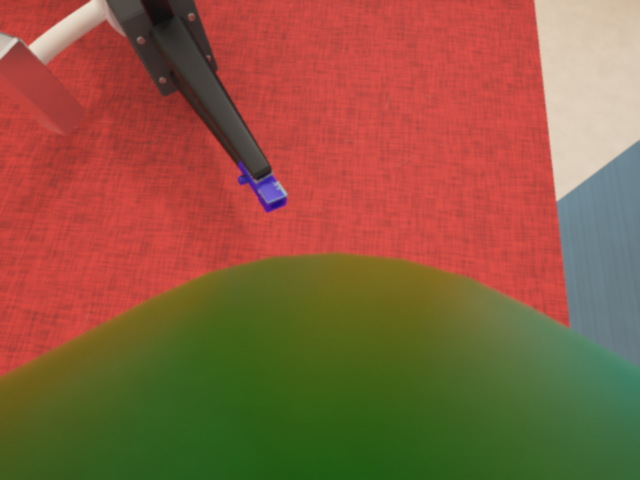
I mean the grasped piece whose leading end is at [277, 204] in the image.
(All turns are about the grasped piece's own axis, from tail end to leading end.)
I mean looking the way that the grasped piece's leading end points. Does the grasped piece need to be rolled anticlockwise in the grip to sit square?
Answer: no
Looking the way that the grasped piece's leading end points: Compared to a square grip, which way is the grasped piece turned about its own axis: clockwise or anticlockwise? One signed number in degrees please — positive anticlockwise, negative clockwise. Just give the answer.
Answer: 14.6
